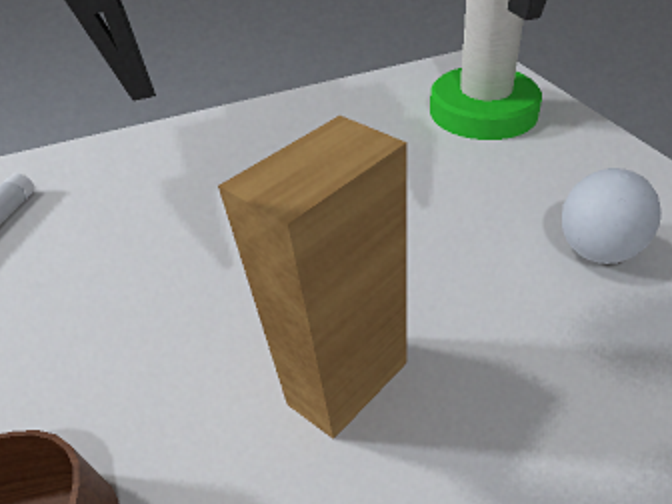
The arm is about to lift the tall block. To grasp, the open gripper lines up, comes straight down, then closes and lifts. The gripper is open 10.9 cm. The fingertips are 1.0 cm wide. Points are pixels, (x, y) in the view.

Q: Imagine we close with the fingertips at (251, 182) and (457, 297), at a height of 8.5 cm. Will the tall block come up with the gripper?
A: Yes.
